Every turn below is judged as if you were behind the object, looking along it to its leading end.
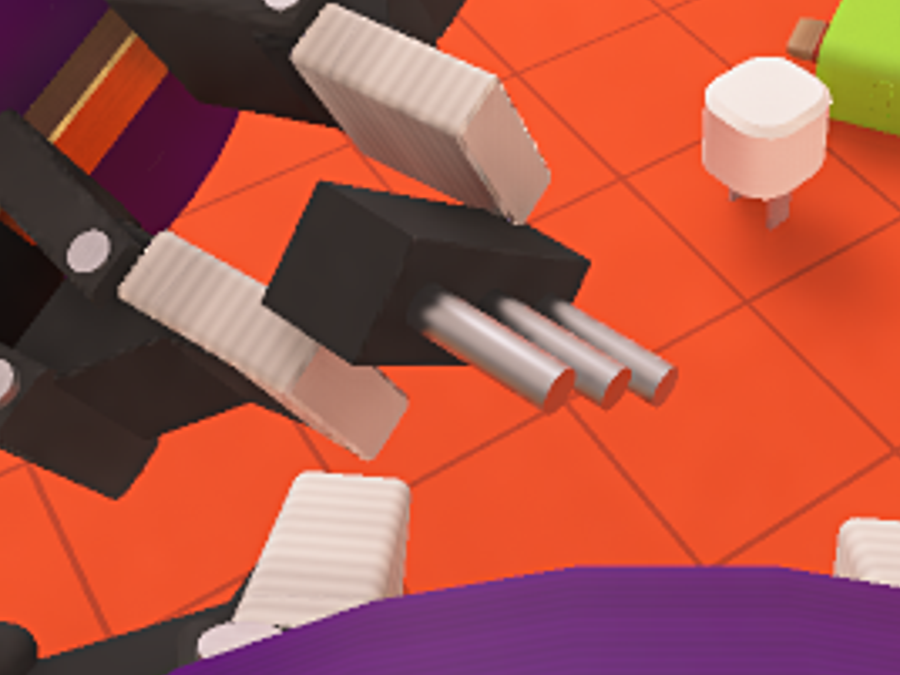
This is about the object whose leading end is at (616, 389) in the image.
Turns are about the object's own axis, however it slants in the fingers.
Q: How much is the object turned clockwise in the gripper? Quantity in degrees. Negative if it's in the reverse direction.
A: 22
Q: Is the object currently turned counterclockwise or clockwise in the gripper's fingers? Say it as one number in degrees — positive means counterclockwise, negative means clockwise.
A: -22
